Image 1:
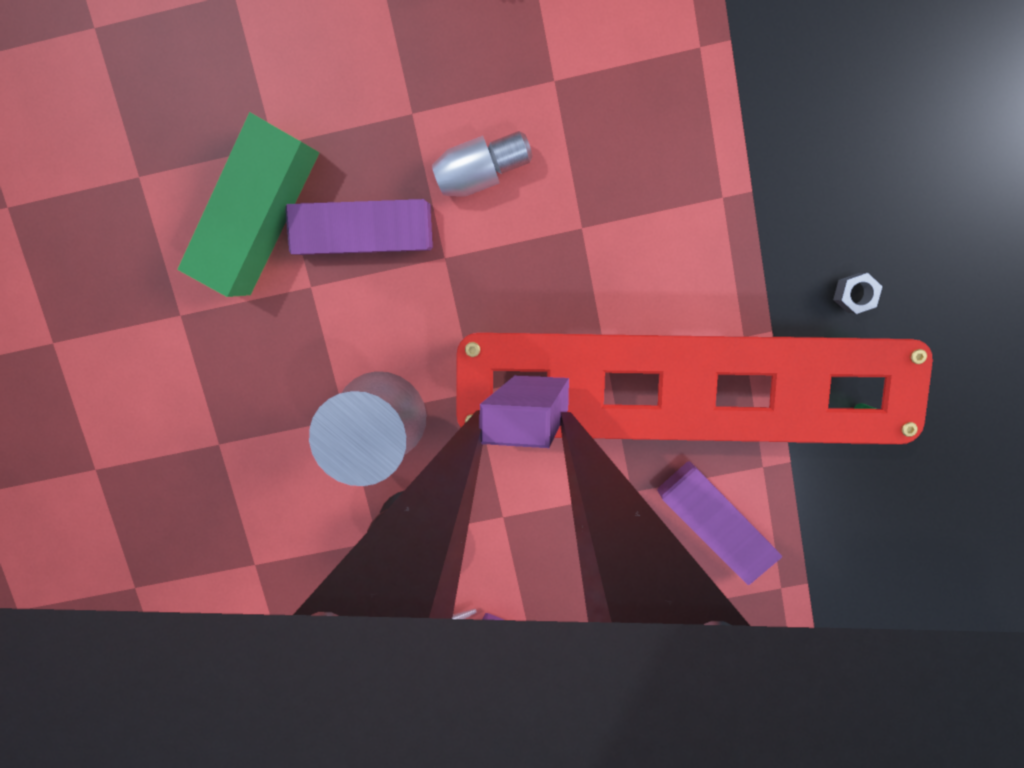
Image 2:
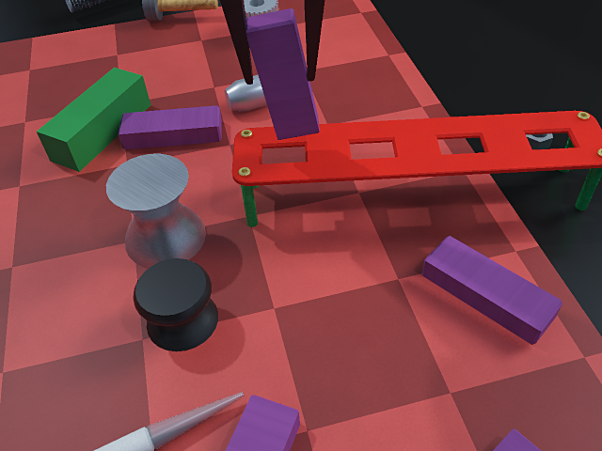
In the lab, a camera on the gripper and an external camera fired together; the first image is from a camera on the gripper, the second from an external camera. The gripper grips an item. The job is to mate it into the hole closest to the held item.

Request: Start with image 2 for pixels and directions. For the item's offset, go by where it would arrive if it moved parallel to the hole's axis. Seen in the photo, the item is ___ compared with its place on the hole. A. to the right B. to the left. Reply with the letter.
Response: A
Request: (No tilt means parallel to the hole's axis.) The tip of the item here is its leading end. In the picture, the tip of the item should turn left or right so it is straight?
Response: left
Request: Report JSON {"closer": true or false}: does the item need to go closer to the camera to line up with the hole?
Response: {"closer": true}
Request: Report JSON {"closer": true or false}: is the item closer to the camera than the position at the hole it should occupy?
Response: {"closer": false}
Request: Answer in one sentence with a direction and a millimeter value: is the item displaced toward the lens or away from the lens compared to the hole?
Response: It is displaced 0.6 mm away from the lens.
